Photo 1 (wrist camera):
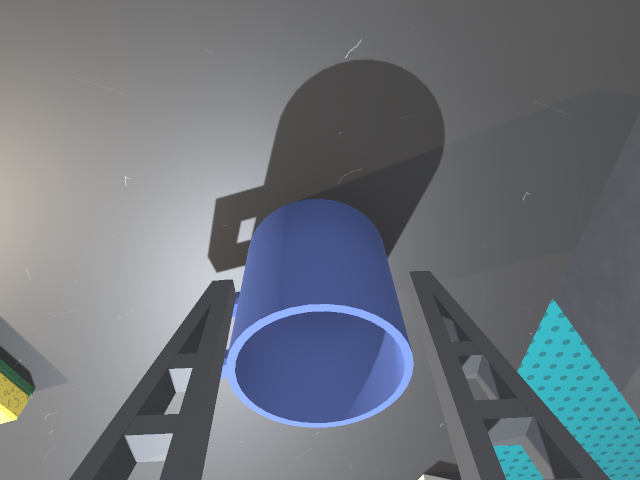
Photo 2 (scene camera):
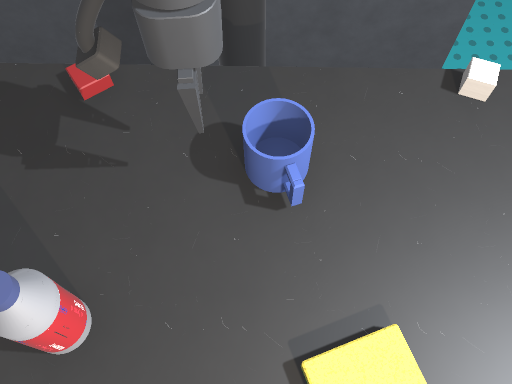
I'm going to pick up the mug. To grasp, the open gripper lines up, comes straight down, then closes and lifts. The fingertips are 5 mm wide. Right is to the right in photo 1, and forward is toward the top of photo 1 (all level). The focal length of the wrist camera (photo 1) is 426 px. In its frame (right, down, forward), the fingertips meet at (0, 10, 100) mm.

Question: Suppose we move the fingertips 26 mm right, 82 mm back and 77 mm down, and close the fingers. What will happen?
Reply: It's held firmly, and lifts cleanly.

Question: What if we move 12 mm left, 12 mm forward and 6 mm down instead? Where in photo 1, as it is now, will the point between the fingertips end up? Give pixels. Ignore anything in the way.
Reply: (270, 227)

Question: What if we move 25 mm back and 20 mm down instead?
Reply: (319, 304)

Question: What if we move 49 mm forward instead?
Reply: (321, 64)
